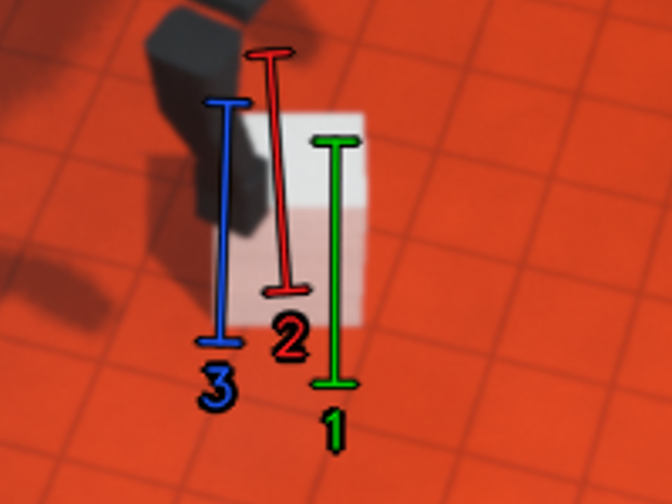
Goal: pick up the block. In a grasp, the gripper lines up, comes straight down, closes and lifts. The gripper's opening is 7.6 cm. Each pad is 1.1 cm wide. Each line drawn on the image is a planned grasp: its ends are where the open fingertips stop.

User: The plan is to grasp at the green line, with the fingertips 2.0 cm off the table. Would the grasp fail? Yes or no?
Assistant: No
